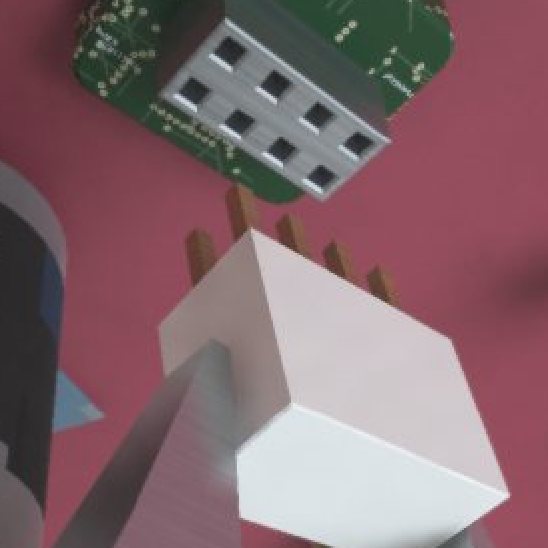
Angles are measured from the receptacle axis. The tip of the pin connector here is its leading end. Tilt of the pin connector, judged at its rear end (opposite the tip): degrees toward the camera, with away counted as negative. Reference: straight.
3°

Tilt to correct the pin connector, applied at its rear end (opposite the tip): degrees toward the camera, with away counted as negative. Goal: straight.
-3°

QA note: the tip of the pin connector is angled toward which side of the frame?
Left

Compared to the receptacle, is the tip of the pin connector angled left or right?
Left.
